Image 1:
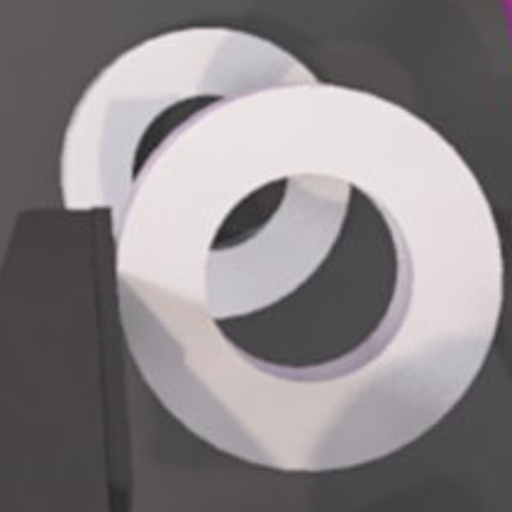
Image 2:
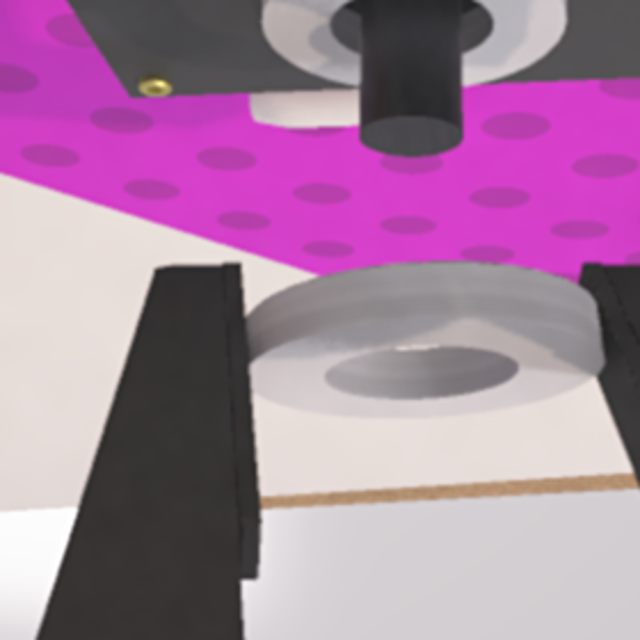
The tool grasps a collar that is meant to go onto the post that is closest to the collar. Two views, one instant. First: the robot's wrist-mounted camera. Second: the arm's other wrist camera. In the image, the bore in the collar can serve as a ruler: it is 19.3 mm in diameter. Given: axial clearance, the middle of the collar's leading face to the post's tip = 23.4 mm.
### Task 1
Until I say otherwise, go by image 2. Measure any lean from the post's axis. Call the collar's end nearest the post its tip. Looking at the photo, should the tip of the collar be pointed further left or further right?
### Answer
It should be pointed further right.
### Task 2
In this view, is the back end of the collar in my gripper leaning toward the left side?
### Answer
No
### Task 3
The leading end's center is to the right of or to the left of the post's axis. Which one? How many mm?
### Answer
Right, 0.6 mm
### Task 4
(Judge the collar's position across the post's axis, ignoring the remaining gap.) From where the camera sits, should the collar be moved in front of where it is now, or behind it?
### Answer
behind
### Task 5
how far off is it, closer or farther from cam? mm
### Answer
closer, 7.0 mm
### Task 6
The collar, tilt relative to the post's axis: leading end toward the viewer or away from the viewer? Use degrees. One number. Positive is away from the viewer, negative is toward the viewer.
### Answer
2
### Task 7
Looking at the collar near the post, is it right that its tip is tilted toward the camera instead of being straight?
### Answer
No
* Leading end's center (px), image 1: (297,267)
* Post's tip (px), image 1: (236,179)
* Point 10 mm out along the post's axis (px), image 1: (257,185)
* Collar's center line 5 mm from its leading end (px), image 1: (308,277)
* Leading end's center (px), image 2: (415,321)
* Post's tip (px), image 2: (410,137)
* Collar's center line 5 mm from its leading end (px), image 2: (420,369)
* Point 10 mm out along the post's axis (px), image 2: (410,220)
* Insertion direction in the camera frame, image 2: [0.08, -0.91, 0.42]
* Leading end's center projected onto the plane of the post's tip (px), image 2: (416,112)
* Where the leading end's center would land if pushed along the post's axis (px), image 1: (241,242)
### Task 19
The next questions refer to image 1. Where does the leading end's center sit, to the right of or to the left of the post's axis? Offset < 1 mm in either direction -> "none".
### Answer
none
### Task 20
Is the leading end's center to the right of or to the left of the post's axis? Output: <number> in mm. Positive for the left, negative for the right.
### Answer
-0.6
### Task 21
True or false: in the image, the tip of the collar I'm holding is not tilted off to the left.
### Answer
True
